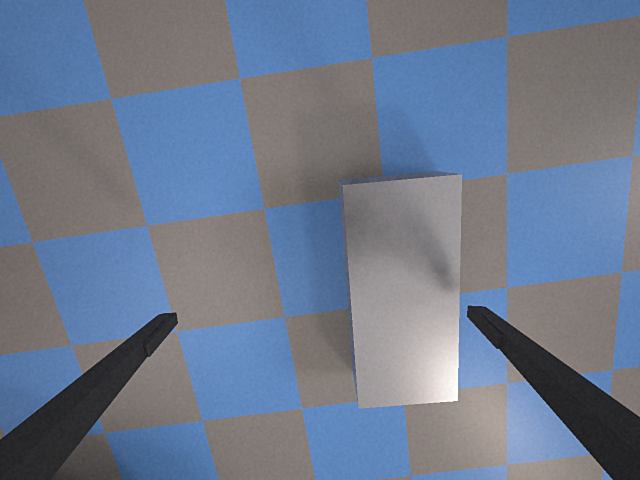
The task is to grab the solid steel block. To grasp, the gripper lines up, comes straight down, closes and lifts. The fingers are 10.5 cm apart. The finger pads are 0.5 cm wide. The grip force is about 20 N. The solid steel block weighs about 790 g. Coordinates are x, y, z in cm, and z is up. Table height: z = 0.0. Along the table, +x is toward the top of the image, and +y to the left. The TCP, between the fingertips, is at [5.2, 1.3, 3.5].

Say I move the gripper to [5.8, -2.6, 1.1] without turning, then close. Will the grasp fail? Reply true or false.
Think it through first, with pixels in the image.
Open fingertips: [288, 276] and [532, 270]
Their height above the table: 1.1 cm
Way in: clear.
The fingers overlap it by 1.4 cm from their tips.
Width at the pads: 4.2 cm
Once gripped, the pads press on it head-on.
Weight: about 790 g
Center of mass: [398, 290], 0.7 cm horizontally from the middle of where it's gripped
The pads can hold that.
Answer: false

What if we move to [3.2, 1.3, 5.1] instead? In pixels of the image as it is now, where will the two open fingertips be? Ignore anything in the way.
[164, 393] and [481, 386]

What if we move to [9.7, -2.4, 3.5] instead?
[273, 191] and [593, 183]

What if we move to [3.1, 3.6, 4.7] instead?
[103, 388] and [407, 381]
